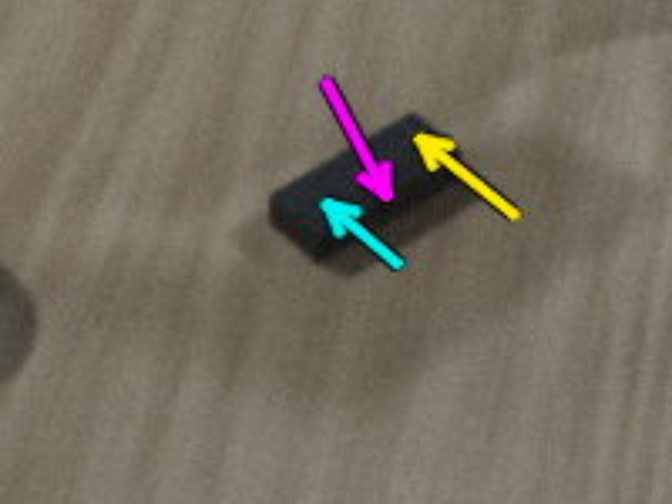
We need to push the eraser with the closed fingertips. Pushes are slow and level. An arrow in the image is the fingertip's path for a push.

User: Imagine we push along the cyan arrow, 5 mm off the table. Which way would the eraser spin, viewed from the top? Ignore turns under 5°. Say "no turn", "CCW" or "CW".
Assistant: CW
